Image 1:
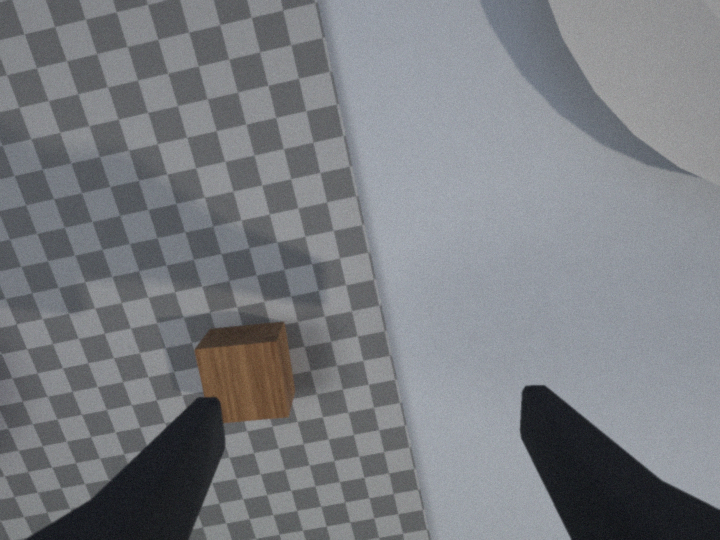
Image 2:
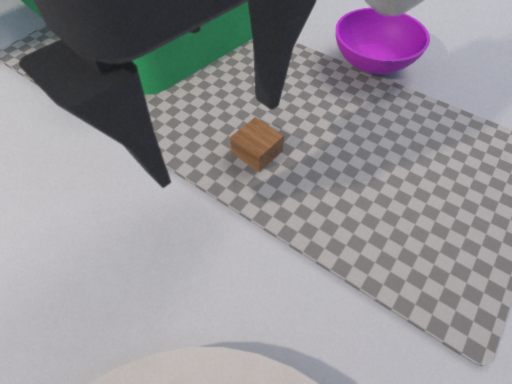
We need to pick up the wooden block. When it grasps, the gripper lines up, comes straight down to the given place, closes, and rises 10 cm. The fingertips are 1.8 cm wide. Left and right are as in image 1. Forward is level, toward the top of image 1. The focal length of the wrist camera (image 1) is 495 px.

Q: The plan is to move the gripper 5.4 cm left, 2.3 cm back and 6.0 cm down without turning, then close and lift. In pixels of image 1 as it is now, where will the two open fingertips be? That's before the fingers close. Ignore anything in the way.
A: (136, 388) and (340, 380)

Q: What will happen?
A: It's held firmly, and lifts cleanly.

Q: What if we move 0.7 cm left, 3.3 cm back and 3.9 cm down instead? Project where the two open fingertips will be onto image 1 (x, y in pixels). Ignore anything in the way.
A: (238, 439) and (462, 431)

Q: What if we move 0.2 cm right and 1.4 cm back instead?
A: (232, 463) and (522, 453)
